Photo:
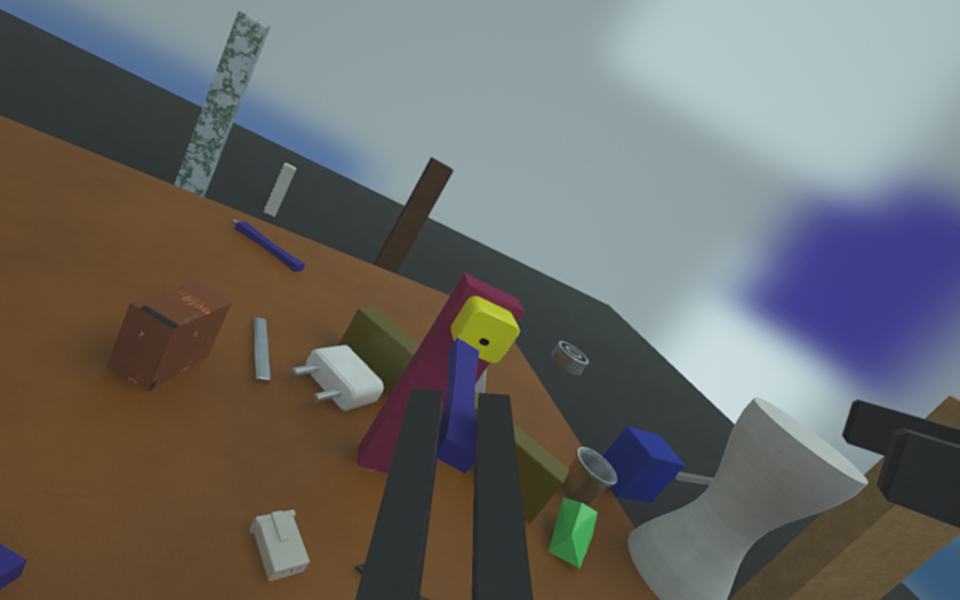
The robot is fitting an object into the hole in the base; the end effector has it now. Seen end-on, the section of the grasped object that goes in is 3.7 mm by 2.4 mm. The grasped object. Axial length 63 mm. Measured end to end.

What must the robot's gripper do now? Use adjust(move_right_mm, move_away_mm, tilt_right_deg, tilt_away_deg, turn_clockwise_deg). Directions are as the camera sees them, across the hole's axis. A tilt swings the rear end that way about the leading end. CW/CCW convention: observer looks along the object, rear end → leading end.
adjust(7.1, 7.1, 8, 9, -3)

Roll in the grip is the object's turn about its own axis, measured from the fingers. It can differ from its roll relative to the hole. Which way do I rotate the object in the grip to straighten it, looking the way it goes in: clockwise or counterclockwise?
counterclockwise

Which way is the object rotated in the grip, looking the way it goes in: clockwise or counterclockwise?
clockwise

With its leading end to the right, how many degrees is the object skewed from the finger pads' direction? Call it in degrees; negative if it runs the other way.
0
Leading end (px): [464, 342]
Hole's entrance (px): [484, 342]
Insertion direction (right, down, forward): [-0.18, -0.44, 0.88]
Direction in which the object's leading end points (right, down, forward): [0.00, -0.34, 0.94]
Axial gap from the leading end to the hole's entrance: 7 mm
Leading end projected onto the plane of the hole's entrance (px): [461, 333]
